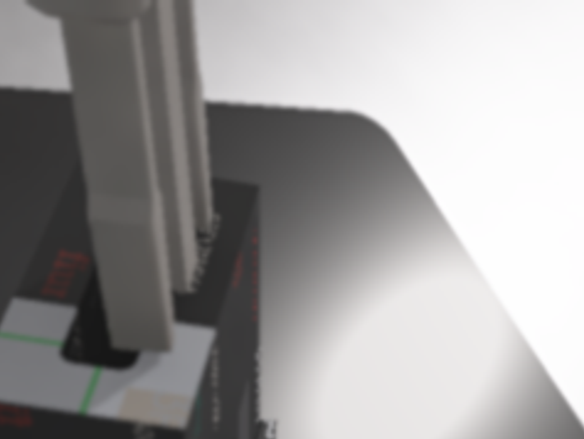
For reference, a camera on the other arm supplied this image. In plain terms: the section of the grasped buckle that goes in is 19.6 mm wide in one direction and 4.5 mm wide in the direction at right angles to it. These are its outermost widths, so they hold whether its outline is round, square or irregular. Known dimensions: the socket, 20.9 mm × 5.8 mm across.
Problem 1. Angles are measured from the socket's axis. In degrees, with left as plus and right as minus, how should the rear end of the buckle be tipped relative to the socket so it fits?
-3°
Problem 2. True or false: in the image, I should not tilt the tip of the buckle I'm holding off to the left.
False
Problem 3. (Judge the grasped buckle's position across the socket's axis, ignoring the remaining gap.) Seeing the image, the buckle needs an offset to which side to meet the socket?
The left
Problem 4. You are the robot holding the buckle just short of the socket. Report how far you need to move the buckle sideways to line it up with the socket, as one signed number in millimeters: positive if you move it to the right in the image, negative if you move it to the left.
-2.9 mm
